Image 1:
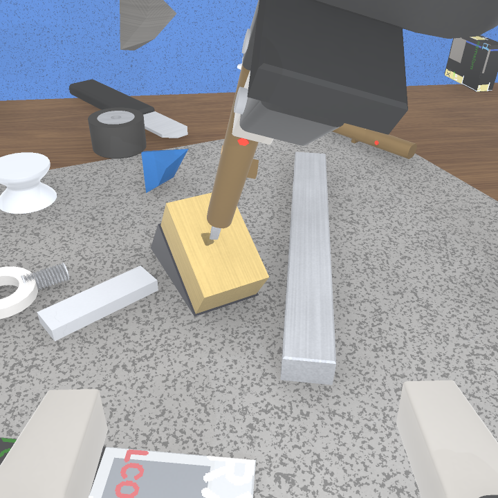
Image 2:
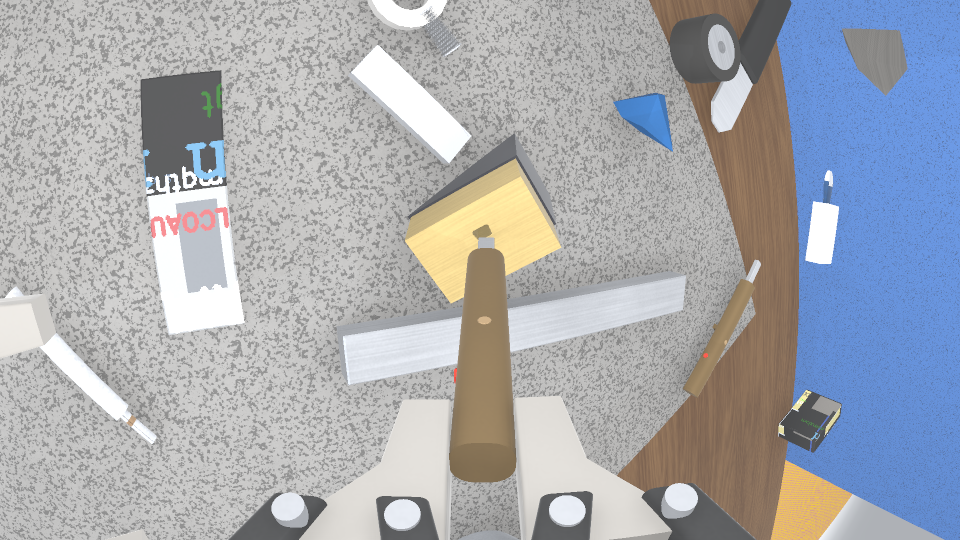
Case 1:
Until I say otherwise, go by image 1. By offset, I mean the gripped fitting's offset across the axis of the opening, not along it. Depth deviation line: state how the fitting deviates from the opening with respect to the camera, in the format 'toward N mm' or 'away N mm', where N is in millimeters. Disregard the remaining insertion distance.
away 1.5 mm

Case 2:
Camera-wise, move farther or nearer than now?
Nearer

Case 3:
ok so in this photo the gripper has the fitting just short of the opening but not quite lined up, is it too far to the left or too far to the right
too far to the right

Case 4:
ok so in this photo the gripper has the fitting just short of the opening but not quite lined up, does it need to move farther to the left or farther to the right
farther to the left

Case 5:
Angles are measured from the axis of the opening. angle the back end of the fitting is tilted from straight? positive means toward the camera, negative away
+3°

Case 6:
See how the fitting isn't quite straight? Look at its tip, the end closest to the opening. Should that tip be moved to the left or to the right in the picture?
Left

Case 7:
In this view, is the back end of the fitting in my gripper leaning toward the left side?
Yes

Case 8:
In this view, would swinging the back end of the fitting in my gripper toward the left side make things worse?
Yes

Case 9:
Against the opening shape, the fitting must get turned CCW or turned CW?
CCW
